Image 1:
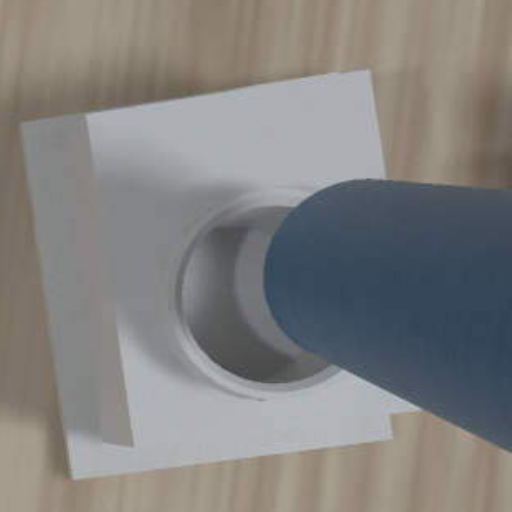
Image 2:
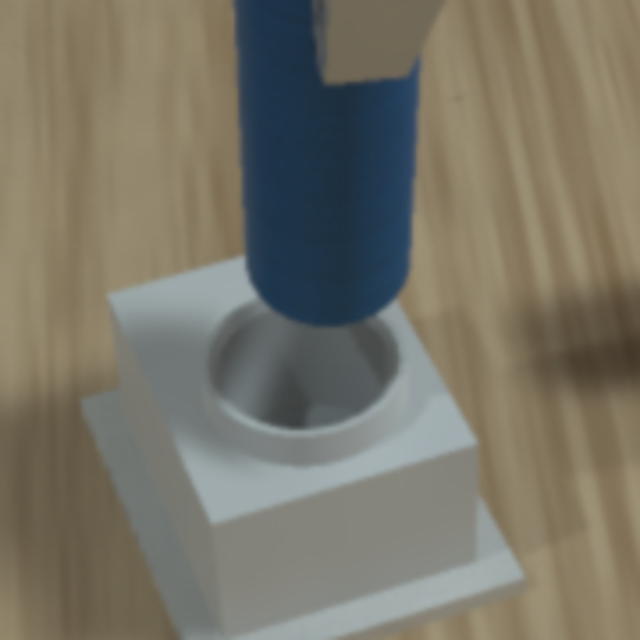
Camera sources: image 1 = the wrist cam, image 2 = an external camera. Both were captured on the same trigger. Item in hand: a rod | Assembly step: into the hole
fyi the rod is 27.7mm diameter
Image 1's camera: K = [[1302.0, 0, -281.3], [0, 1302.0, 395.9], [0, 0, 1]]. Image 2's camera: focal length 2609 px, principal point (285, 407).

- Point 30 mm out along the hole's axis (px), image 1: (341, 275)
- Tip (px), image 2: (328, 257)
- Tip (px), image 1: (359, 272)
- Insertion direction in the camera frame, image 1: [0.11, 0.01, 0.99]
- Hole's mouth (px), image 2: (303, 359)
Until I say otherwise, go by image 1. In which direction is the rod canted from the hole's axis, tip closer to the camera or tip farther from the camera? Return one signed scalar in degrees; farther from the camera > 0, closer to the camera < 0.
+4
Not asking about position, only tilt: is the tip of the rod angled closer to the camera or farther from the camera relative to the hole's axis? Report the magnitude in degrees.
4° farther
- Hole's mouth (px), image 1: (277, 293)
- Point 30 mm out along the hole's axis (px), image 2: (296, 232)
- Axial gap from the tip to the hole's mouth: 22 mm
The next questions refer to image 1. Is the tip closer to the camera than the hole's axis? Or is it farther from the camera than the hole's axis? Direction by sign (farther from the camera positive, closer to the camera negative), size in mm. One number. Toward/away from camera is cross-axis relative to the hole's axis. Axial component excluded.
+6
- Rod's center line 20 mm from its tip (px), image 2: (328, 186)
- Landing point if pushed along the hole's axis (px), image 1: (310, 285)
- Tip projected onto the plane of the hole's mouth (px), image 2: (332, 348)
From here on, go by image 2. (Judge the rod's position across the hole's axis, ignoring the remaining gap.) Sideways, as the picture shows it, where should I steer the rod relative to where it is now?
Further left
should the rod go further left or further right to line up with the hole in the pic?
further left
